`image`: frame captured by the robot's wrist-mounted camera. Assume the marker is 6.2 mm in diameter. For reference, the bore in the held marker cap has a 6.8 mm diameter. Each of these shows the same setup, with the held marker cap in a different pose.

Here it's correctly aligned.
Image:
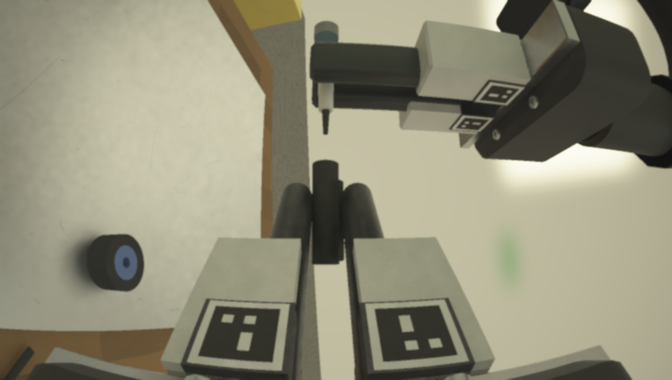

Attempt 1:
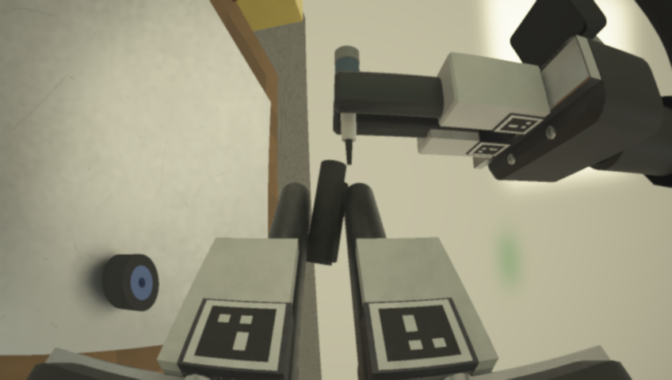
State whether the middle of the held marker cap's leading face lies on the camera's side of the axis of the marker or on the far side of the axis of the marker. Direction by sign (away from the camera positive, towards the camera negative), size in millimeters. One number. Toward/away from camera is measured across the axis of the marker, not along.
-4

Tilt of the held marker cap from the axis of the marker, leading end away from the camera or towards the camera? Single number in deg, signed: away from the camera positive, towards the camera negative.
1

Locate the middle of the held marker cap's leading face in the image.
x=333, y=164

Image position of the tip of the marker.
x=349, y=164

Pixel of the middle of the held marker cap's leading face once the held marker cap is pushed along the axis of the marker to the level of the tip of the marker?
x=333, y=160

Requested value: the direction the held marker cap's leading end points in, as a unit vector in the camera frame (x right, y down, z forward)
[0.15, -0.96, 0.24]

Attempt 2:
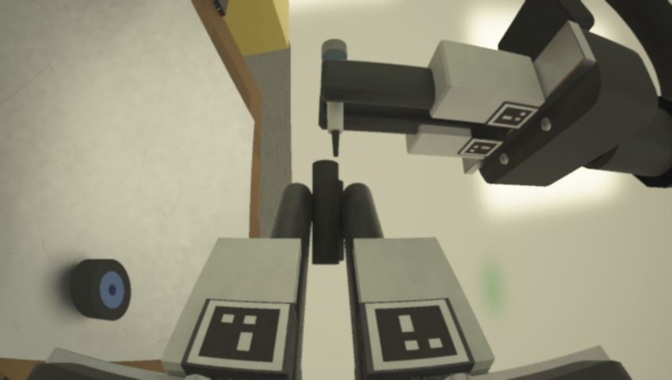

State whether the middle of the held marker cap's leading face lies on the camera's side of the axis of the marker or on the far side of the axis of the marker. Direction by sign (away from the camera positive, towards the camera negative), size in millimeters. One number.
5

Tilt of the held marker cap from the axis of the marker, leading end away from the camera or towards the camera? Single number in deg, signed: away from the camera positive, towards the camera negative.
-5

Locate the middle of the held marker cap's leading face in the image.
x=325, y=163

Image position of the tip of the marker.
x=335, y=156

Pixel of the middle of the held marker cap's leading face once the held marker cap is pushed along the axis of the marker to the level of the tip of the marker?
x=325, y=161

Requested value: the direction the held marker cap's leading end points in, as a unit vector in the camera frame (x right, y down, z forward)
[-0.01, -0.97, 0.23]

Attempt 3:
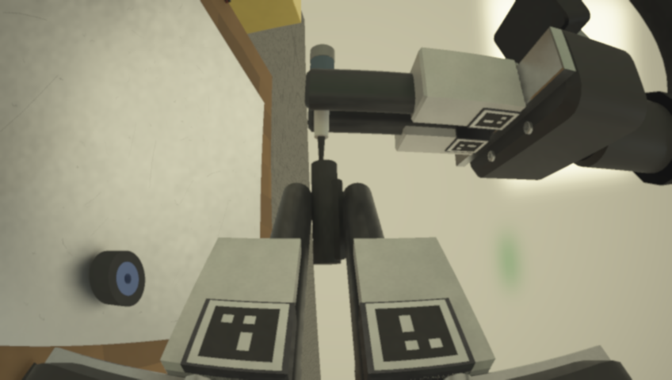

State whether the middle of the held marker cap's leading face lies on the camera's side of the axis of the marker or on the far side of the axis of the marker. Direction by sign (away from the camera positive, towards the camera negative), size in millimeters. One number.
-4

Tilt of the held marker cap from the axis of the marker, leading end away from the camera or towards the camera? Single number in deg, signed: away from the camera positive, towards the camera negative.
2

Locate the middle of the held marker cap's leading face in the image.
x=323, y=163

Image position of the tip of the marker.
x=321, y=161

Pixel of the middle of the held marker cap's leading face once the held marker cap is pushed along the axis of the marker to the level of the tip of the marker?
x=323, y=157

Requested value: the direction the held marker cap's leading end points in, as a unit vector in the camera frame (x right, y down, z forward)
[-0.04, -0.96, 0.28]

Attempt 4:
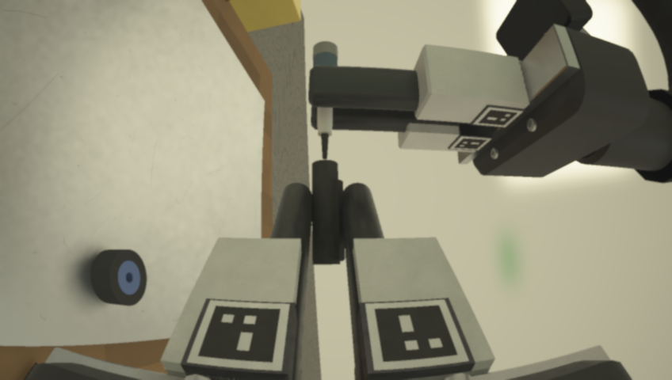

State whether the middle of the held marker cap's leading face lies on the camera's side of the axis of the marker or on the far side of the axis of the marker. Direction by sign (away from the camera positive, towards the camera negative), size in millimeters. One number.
-4

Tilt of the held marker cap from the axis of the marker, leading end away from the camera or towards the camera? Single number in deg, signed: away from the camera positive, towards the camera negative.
0

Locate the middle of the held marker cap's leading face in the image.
x=324, y=163

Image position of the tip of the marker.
x=324, y=158

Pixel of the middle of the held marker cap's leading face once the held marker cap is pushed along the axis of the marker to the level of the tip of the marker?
x=324, y=154

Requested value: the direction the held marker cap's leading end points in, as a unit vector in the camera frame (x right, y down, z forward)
[-0.02, -0.97, 0.23]

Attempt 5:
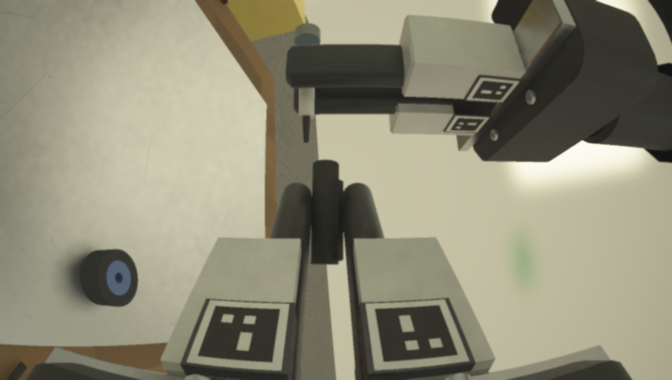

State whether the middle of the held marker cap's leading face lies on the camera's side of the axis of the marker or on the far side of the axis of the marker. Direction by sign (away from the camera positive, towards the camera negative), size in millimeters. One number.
6

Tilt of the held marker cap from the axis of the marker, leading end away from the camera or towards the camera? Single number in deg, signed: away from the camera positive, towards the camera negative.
0

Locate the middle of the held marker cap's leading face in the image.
x=325, y=163

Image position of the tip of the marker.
x=306, y=141

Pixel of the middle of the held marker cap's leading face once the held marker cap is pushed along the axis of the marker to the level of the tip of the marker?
x=325, y=147

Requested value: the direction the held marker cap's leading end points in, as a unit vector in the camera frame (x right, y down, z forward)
[0.01, -0.97, 0.26]

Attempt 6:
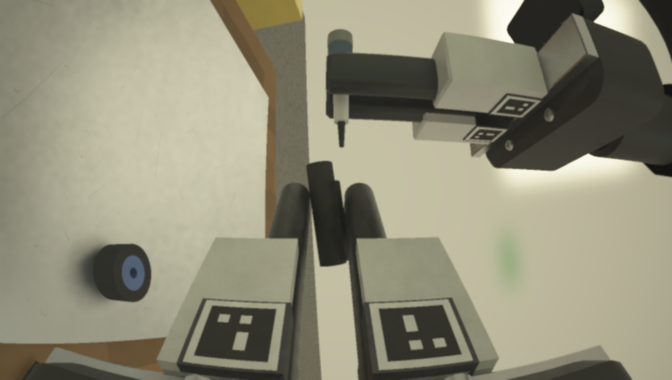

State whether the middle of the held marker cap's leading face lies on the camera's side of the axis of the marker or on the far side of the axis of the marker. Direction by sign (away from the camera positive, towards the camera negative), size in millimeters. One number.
-1

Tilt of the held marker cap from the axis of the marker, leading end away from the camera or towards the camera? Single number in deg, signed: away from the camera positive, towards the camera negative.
-7

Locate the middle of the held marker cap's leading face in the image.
x=319, y=163

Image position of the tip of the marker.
x=341, y=146

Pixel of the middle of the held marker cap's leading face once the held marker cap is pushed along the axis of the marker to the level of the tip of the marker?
x=319, y=145

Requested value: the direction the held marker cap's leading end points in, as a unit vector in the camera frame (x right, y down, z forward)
[-0.14, -0.98, 0.11]

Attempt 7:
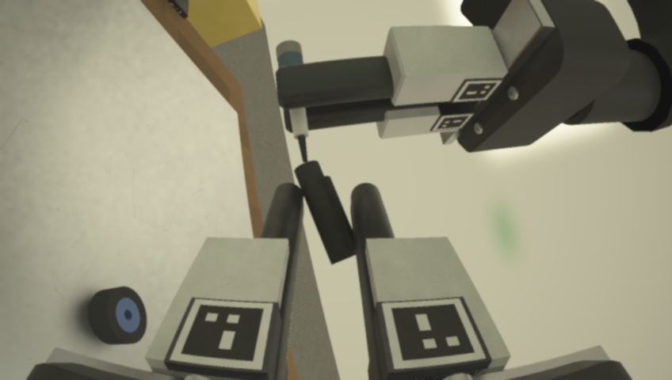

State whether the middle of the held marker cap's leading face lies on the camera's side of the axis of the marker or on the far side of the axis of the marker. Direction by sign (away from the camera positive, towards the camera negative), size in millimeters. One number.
1

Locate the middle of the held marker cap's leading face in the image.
x=306, y=166

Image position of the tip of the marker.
x=305, y=161

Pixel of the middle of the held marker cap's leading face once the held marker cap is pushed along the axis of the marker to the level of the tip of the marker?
x=305, y=162

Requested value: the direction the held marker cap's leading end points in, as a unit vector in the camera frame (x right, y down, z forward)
[-0.38, -0.90, 0.21]
